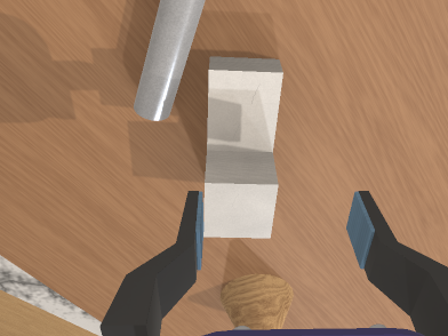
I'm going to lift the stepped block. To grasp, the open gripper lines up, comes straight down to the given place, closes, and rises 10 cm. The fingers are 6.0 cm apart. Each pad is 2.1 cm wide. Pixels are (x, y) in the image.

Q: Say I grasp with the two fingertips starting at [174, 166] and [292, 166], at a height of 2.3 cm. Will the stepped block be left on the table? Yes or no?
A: No
